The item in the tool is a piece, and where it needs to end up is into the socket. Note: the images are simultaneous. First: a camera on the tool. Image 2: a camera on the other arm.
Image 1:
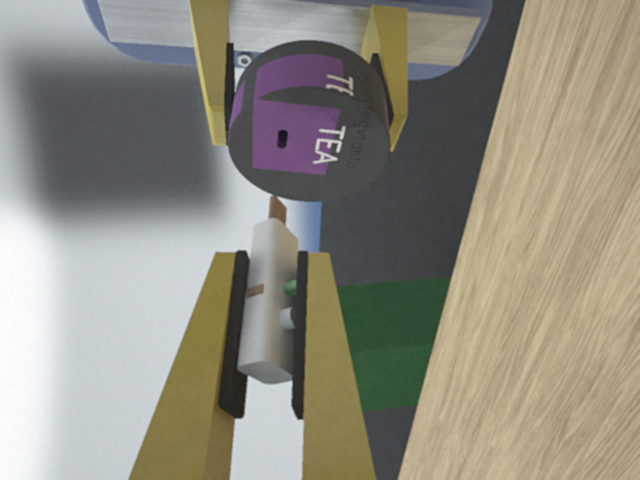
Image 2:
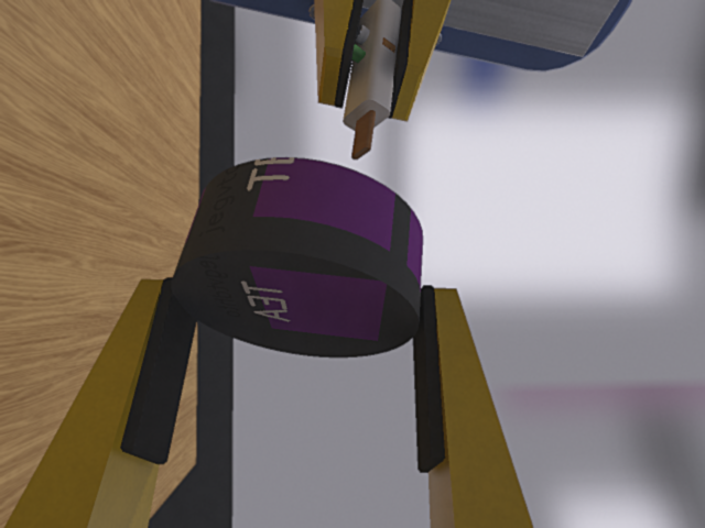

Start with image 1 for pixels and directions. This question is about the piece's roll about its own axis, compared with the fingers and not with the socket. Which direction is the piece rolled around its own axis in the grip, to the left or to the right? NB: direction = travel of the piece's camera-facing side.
Left
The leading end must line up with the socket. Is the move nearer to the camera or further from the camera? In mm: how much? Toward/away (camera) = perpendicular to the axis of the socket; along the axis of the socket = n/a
1 mm nearer
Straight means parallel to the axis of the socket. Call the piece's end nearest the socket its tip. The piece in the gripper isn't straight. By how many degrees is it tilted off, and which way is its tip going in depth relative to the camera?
6°, tip away from the camera
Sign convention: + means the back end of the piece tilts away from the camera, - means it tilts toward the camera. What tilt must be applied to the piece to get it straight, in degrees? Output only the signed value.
+6
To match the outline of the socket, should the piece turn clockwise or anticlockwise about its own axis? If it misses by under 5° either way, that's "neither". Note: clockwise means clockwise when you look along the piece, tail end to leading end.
Clockwise
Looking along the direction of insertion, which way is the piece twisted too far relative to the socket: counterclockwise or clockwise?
counterclockwise
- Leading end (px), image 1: (278, 202)
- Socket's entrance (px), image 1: (282, 139)
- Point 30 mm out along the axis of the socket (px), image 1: (274, 251)
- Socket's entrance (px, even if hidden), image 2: (350, 224)
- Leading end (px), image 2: (360, 153)
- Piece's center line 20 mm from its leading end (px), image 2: (371, 75)
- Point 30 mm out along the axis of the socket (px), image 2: (368, 102)
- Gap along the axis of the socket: 17 mm
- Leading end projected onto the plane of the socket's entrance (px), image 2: (349, 228)
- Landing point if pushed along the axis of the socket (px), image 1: (282, 143)
